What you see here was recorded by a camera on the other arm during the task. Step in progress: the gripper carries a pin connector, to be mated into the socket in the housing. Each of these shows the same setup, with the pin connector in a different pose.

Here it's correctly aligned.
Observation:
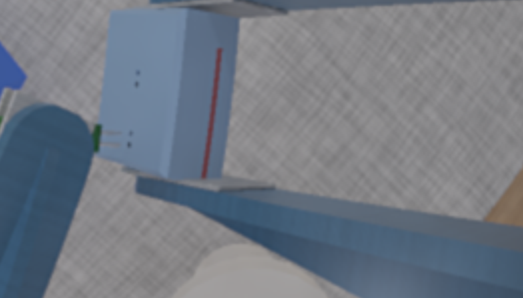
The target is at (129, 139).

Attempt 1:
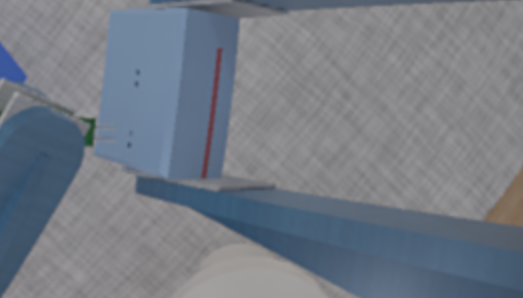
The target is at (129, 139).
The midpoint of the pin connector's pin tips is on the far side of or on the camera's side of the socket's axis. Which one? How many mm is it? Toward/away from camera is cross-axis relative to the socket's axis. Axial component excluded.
camera's side, 0.1 mm

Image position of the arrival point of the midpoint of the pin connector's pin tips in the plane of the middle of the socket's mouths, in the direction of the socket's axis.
(130, 134)

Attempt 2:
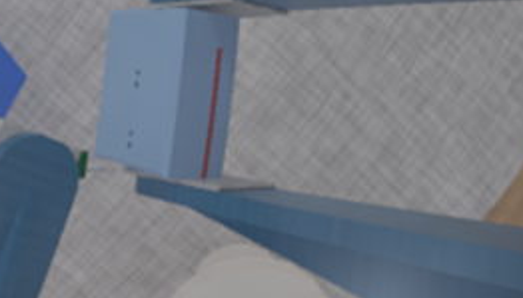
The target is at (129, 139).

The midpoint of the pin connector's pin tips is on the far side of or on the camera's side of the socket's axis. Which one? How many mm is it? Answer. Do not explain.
far side, 2.3 mm

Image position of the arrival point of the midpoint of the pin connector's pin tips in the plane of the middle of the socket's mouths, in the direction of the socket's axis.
(122, 165)

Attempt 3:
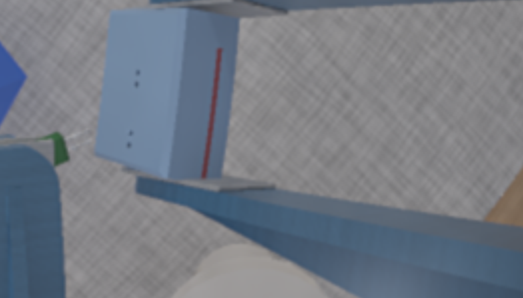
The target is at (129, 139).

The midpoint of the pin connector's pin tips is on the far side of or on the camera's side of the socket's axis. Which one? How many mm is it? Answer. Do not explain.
far side, 3.3 mm

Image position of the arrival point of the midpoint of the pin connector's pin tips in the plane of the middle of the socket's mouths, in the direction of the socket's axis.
(121, 136)

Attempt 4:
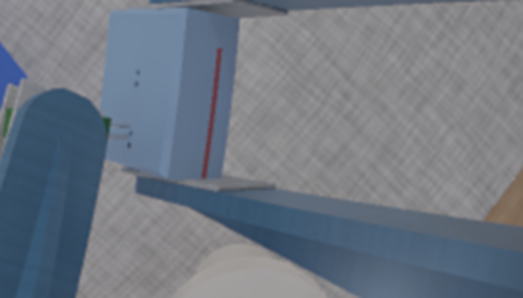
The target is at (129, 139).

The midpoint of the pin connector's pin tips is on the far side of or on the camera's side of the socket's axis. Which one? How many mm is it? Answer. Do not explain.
camera's side, 0.2 mm

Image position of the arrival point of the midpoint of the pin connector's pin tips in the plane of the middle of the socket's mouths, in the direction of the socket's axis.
(130, 131)

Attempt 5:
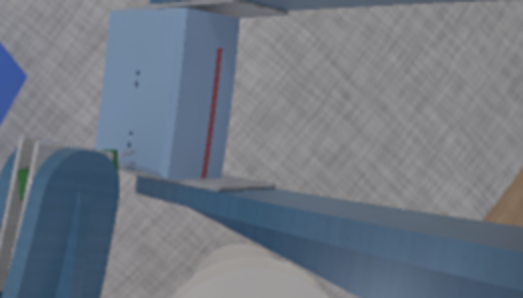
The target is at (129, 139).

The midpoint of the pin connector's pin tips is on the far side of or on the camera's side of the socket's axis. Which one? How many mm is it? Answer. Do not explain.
camera's side, 2.7 mm

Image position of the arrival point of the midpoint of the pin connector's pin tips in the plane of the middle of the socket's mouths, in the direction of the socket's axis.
(135, 157)

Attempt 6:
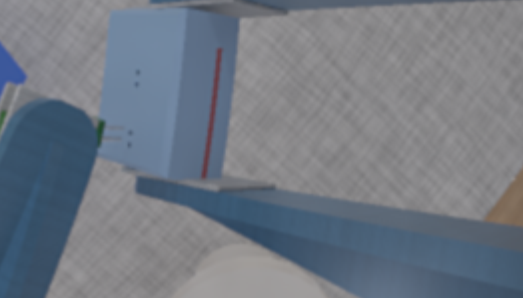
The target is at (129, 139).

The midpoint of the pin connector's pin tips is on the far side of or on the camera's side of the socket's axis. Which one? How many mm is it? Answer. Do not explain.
camera's side, 0.1 mm

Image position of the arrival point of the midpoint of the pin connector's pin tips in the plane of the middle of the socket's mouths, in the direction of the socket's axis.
(130, 134)

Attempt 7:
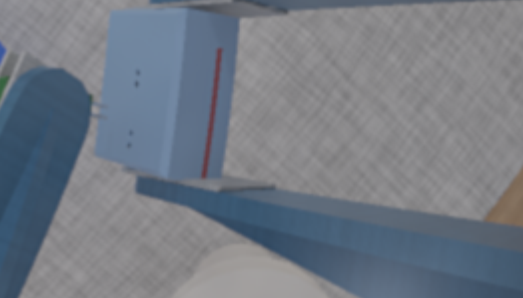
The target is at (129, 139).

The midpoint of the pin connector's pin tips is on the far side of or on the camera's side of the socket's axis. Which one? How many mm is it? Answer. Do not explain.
far side, 6.0 mm

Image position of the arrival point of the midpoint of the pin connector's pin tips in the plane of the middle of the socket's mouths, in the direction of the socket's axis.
(116, 112)
